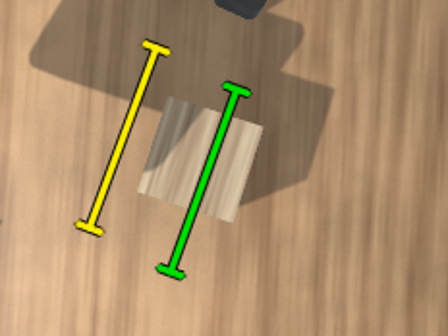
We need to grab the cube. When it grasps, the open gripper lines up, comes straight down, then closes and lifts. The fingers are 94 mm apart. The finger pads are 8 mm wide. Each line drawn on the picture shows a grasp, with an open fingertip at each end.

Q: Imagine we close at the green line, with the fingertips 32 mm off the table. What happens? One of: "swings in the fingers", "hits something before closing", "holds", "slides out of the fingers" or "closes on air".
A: holds
